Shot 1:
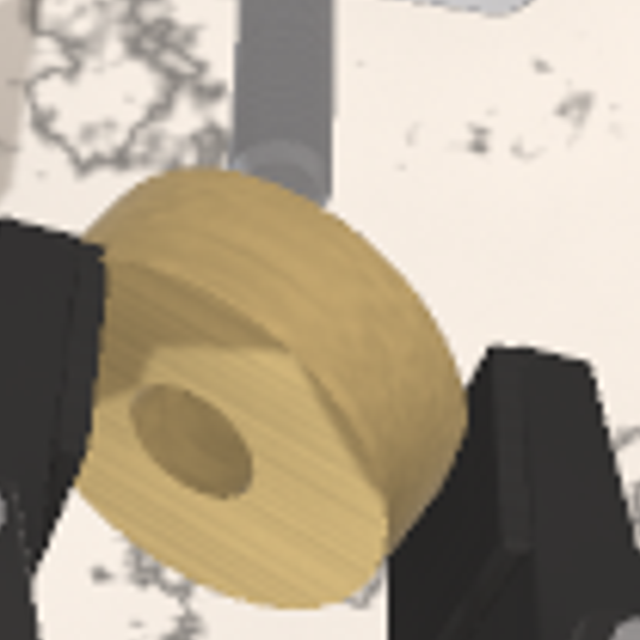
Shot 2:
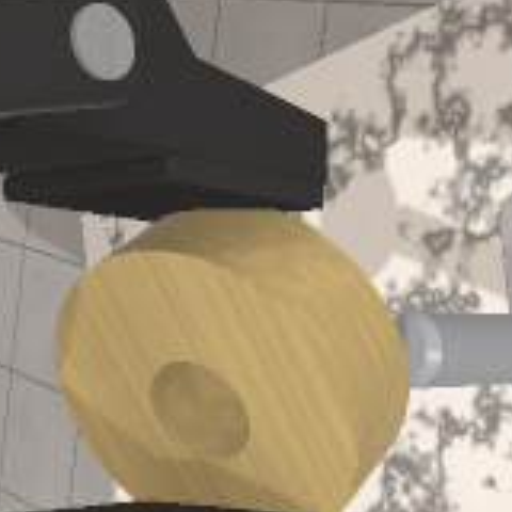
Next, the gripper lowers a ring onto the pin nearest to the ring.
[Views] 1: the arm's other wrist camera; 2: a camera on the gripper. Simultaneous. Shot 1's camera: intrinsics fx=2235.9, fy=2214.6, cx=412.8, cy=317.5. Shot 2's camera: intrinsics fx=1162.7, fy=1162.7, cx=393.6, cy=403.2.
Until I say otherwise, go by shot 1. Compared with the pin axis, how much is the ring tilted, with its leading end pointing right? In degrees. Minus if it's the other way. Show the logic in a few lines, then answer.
Leading end at (279, 343)
10 mm back along its center line: (196, 437)
If it were straight, that would be at (276, 447)
The difference has a component of 81.2 px left
At about 15.83 px/mm, that's 81.2 / 15.83 = 5.1 mm
Its tail end leans asin(5.1 / 10) = 31° that way, so its leading end points right
Answer: 31
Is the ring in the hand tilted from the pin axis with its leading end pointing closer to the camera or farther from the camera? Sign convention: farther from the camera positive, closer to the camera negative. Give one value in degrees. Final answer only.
-5
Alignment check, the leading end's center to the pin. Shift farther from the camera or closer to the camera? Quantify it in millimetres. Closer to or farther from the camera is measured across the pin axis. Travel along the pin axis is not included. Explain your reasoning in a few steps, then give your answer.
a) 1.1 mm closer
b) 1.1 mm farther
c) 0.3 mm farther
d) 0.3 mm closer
Shot 1: leading end at (279, 343), pin at (279, 192)
Shot 2: leading end at (262, 350), pin at (404, 349)
Let g be the gap along the axis, d the offset away from shot 1's camera, and s the offset to the right in shot 1
s ≈ 0.3 mm
In shot 1 it looks 10.1 mm out along the axis: 0.61 g + 0.8 d = 10.1
In shot 2 it looks 12.6 mm out along the axis: 0.65 g - 0.73 d + 0.21 s = 12.6
Solving: g = 18.0 mm, d = -1.1 mm
Answer: b
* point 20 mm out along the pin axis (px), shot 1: (273, 374)
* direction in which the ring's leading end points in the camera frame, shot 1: [0.49, -0.59, 0.64]
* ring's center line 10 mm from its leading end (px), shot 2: (203, 408)
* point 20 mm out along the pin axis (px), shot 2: (254, 350)
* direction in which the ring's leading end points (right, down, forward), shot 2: [0.40, -0.51, 0.76]
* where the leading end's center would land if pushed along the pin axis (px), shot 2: (396, 349)
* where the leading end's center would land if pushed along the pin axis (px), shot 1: (284, 181)
